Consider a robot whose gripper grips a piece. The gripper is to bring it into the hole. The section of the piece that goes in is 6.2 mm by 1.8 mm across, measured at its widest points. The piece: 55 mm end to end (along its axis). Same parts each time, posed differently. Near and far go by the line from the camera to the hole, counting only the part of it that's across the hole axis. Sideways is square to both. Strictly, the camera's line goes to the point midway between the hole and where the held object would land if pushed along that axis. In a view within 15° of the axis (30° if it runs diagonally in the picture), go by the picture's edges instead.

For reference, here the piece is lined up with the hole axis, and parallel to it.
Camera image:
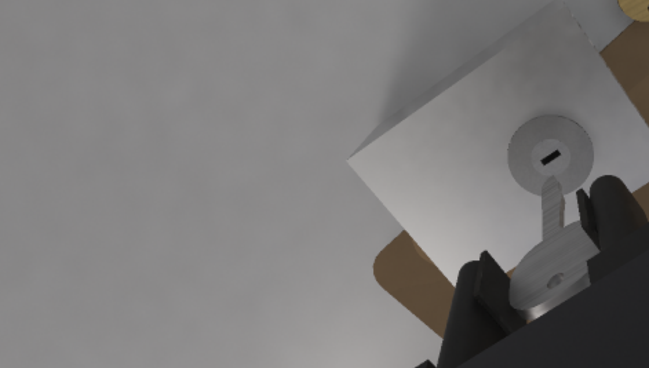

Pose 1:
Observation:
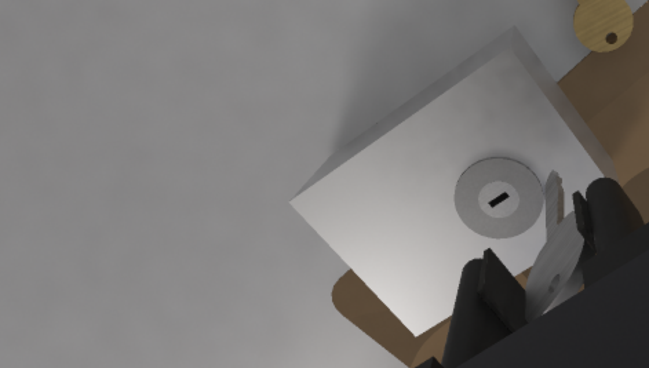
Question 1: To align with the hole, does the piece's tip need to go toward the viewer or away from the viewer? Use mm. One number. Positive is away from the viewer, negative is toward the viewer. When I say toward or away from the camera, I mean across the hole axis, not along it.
+13.1

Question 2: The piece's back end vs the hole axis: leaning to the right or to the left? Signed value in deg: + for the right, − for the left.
0

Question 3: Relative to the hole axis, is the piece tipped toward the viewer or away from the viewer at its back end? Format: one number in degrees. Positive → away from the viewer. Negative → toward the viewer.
0
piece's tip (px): (553,173)

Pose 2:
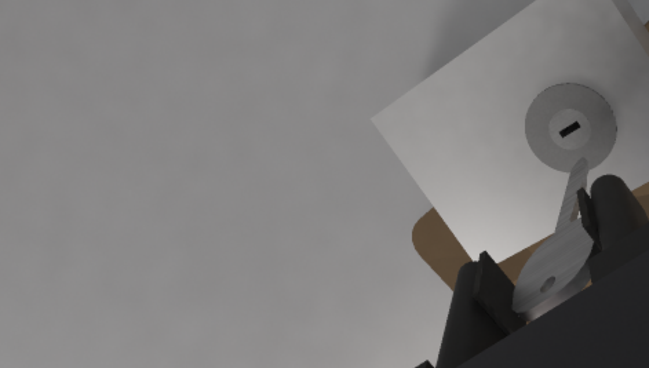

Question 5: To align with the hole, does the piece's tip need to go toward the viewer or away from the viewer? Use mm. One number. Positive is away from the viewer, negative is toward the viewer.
-3.7

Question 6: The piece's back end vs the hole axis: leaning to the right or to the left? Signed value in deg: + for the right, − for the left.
+5

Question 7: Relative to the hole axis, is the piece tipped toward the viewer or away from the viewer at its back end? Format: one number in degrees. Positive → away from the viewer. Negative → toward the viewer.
+7
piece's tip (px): (582,160)

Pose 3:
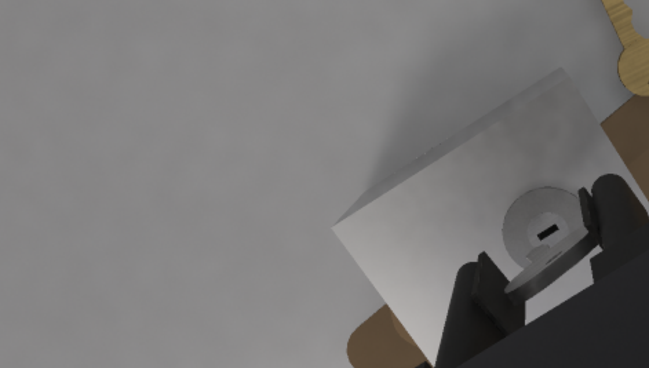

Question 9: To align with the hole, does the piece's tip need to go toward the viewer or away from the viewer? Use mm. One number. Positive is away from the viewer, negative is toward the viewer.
-1.8

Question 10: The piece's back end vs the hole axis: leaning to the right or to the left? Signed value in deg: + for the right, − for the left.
+5

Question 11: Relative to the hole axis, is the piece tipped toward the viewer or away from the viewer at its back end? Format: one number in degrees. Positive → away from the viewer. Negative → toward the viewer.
-20
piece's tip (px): (535,251)

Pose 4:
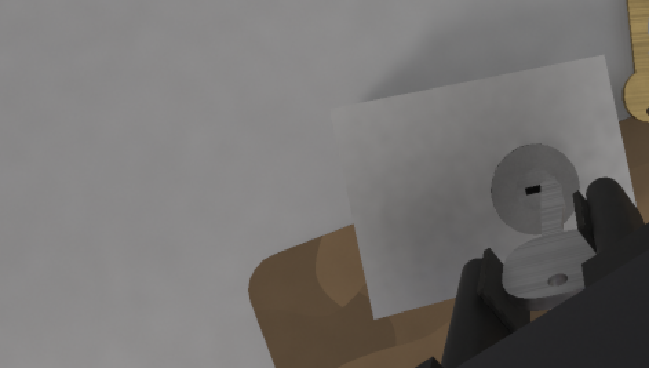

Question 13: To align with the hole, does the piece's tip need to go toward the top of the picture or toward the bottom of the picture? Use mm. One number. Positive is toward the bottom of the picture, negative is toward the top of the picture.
+3.7

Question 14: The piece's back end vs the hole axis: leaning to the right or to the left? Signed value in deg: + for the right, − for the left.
-10

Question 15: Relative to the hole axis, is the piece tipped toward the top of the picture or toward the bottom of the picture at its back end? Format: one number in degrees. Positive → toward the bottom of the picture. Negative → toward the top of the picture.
+18
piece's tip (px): (551,179)
